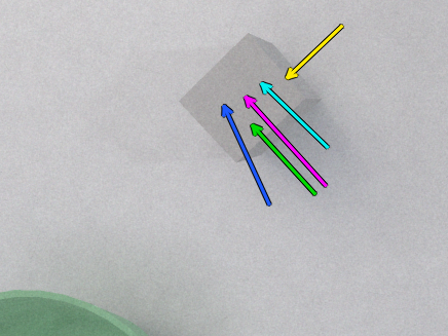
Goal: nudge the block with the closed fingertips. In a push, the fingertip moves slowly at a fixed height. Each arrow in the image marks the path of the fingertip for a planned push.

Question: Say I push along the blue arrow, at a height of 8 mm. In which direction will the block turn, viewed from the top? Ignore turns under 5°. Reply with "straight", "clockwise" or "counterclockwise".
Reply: clockwise
